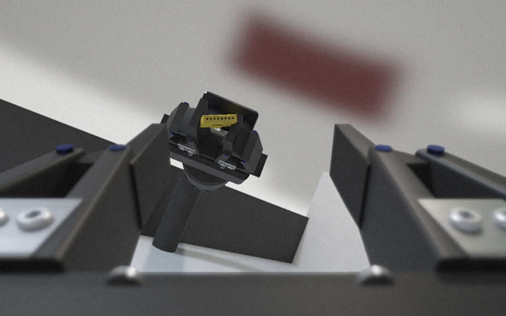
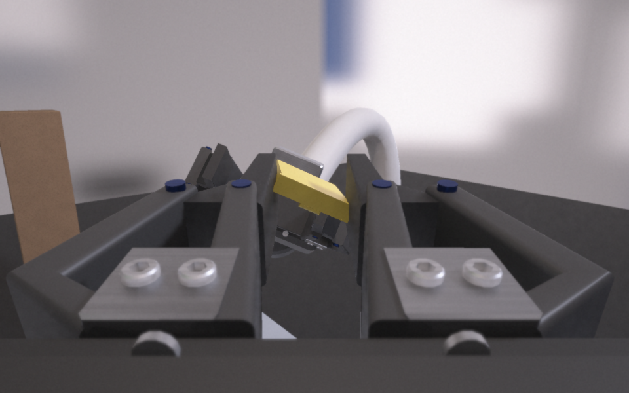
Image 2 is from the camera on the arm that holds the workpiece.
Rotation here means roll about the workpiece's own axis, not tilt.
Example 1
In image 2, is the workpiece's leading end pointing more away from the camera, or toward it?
Away

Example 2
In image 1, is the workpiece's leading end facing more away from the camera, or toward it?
Toward

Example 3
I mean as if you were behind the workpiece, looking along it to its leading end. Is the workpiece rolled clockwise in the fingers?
Yes

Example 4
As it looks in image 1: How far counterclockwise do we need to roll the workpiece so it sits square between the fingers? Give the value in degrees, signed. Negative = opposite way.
-25.6

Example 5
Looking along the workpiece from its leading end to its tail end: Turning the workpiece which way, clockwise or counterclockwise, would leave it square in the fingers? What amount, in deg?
Clockwise, 25.6°
